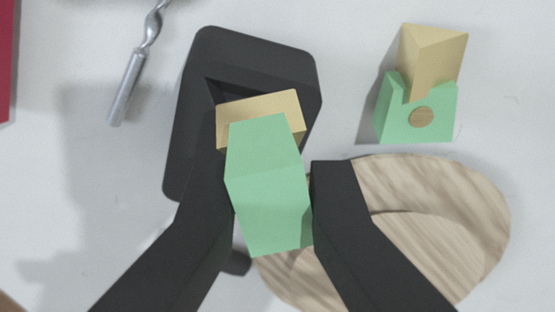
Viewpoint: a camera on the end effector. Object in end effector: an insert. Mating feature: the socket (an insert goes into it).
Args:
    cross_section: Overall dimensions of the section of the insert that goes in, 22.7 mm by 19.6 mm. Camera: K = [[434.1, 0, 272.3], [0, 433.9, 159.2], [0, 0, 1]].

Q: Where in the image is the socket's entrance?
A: (240, 109)
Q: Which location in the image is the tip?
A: (259, 114)
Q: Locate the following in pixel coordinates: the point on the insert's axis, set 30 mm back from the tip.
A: (270, 186)
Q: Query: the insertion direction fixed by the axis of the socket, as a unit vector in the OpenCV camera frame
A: [-0.01, -0.63, 0.78]
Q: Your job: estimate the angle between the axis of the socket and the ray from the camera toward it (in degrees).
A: 32.5°
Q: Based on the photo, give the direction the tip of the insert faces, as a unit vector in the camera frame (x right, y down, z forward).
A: [-0.11, -0.65, 0.75]
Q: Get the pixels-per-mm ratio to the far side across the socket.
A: 2.5
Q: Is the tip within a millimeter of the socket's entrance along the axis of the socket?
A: No
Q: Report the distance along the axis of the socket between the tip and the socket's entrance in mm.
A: 17.0 mm
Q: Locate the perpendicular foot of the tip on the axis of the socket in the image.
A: (237, 139)
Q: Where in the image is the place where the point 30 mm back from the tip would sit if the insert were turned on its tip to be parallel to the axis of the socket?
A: (257, 183)
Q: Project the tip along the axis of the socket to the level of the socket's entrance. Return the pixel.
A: (260, 85)
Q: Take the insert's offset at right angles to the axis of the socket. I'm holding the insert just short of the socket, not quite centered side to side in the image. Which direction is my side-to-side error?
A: Rightward.
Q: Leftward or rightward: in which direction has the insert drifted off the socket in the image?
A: Rightward
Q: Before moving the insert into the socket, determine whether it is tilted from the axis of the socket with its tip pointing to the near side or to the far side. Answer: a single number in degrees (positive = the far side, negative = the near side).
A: -1.3
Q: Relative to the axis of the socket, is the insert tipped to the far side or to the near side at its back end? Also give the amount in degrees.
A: Far side, 1.3°
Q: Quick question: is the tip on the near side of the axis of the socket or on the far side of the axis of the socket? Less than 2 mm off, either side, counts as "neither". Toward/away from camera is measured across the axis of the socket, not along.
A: Near side
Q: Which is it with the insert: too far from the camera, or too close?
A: Too close to the camera, 9.7 mm.
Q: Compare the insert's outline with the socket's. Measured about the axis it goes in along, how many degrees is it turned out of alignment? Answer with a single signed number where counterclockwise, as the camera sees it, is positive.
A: +26.5 degrees
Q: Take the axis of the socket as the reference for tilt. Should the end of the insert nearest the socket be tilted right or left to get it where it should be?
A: right
